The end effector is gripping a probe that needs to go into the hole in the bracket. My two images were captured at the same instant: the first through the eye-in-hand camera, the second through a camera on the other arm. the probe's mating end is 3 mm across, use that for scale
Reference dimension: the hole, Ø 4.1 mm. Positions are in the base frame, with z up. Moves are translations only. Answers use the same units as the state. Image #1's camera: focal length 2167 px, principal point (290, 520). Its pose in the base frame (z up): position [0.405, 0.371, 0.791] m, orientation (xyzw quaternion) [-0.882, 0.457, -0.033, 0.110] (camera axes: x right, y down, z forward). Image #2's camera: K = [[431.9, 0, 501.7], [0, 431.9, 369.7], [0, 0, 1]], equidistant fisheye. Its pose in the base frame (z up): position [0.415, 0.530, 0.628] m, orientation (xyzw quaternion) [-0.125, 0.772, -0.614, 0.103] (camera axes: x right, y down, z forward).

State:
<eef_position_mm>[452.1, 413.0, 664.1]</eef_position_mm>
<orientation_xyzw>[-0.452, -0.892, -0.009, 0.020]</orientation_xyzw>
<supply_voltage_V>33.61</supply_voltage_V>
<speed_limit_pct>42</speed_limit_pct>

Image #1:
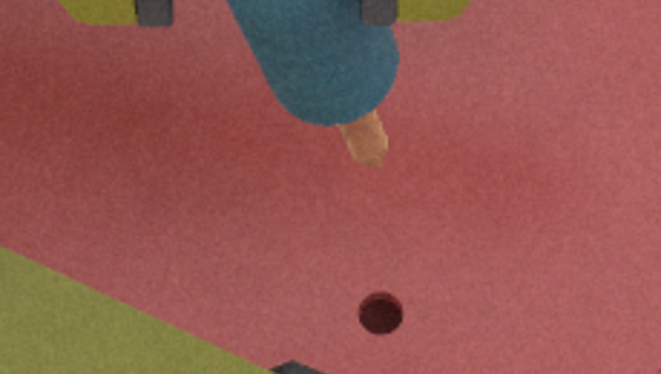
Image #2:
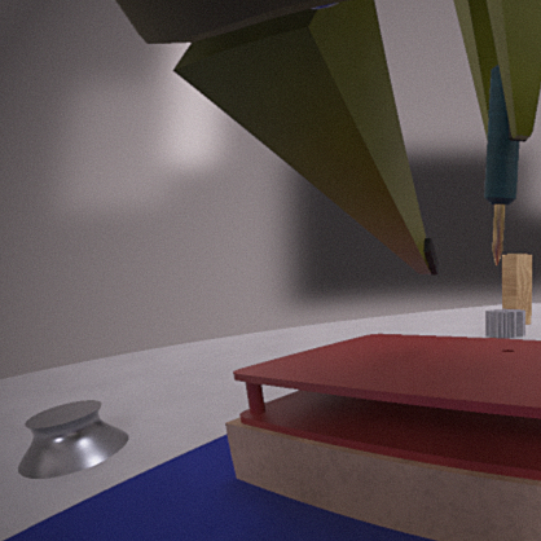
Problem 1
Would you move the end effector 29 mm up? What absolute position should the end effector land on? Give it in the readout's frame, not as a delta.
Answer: [452.1, 413.0, 693.1]
